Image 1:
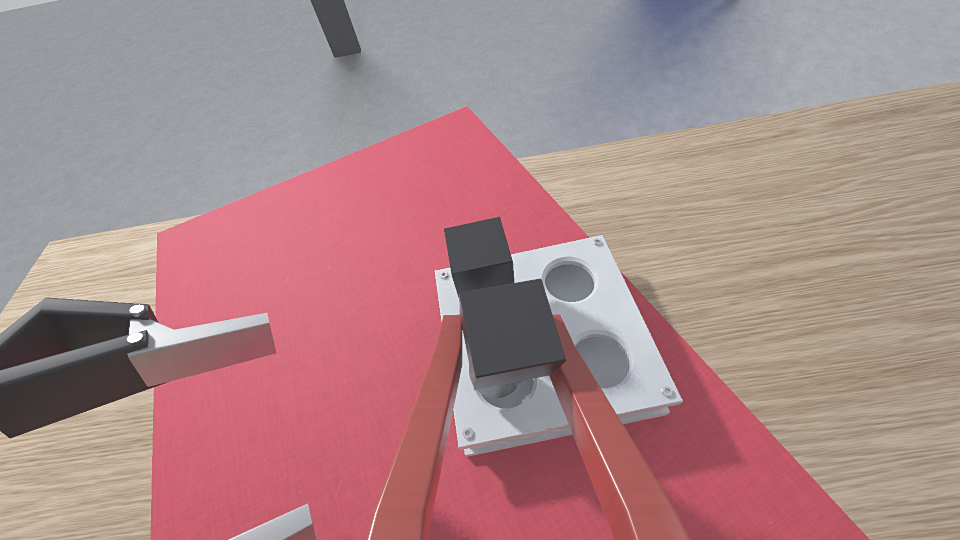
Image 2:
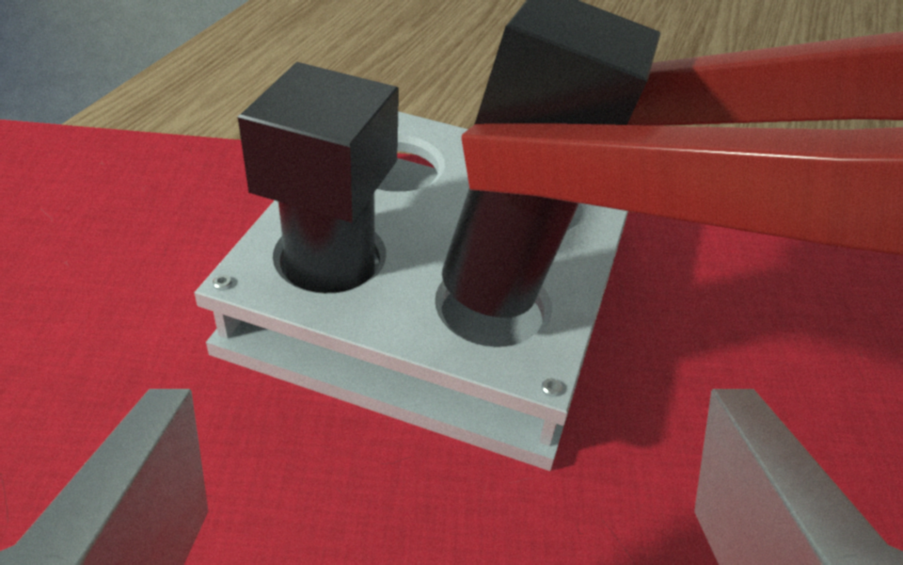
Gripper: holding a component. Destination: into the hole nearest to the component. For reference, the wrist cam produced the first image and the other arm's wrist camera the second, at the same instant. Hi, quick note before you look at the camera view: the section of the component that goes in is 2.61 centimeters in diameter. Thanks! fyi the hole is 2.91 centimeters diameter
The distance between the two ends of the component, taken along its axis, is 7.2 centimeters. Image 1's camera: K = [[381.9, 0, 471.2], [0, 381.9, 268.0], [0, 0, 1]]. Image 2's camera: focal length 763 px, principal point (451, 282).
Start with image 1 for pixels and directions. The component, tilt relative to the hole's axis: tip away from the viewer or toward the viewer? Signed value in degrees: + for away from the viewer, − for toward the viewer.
9

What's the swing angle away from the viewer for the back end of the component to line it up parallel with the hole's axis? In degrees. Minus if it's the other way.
9

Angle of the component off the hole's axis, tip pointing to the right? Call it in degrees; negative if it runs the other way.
-7

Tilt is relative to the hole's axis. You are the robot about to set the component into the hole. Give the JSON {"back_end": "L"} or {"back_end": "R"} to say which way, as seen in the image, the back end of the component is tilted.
{"back_end": "R"}

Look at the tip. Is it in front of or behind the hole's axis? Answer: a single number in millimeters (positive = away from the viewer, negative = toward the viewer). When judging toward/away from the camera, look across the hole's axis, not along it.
1

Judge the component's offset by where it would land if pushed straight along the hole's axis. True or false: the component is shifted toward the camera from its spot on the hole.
False
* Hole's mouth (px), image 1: (505, 378)
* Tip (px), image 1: (495, 370)
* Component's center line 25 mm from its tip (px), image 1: (499, 358)
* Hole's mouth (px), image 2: (493, 302)
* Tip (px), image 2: (489, 282)
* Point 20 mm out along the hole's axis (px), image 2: (501, 249)
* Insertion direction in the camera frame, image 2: [-0.07, 0.71, 0.70]
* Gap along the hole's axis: 11 mm
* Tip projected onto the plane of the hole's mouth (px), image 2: (485, 311)
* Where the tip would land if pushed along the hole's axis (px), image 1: (496, 378)

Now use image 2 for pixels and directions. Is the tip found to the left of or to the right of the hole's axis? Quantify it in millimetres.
2 mm left

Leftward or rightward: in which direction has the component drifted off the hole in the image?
Leftward

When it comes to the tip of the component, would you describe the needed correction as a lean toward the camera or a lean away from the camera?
Away
